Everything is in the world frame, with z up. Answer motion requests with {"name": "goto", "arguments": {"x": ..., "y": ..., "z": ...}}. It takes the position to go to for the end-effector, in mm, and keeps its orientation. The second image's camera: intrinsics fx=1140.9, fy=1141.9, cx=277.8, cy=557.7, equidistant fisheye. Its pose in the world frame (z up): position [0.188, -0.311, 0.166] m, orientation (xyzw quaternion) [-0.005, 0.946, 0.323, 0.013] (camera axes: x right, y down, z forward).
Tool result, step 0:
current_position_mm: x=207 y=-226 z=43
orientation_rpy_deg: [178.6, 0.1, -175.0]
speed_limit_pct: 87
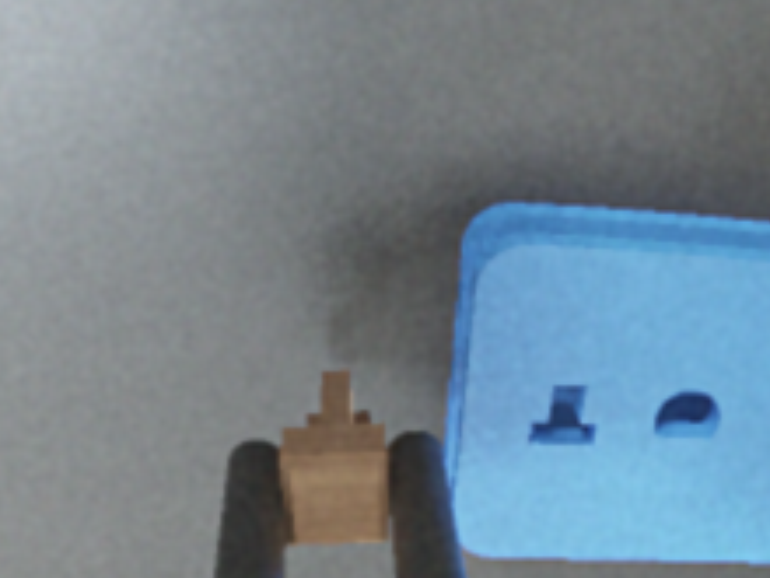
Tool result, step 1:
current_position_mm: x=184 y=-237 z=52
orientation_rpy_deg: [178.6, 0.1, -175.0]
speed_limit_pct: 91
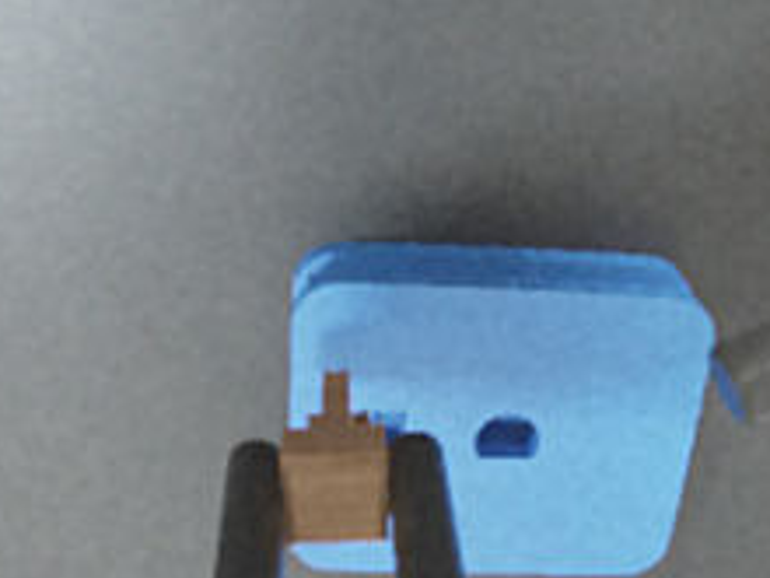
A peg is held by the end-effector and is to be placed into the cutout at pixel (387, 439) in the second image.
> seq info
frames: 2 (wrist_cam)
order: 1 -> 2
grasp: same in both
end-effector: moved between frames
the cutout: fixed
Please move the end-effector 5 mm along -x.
{"name": "goto", "arguments": {"x": 179, "y": -237, "z": 52}}
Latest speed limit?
91%
